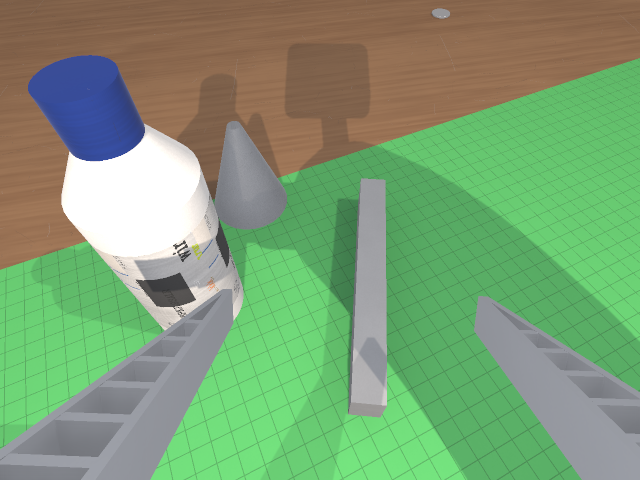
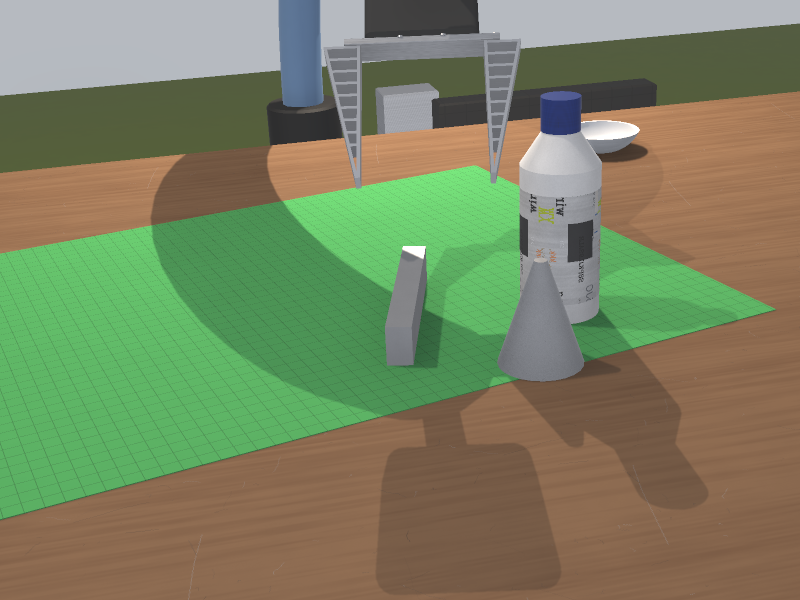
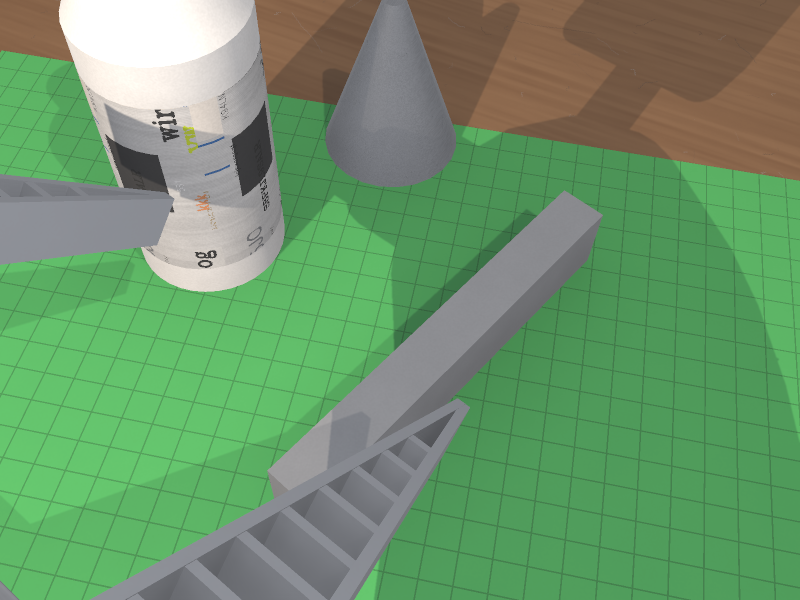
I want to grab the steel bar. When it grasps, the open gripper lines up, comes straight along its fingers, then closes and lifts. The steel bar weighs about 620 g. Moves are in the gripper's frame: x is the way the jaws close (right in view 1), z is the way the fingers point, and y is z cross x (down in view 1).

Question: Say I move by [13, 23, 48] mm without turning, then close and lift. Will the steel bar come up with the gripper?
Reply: No.
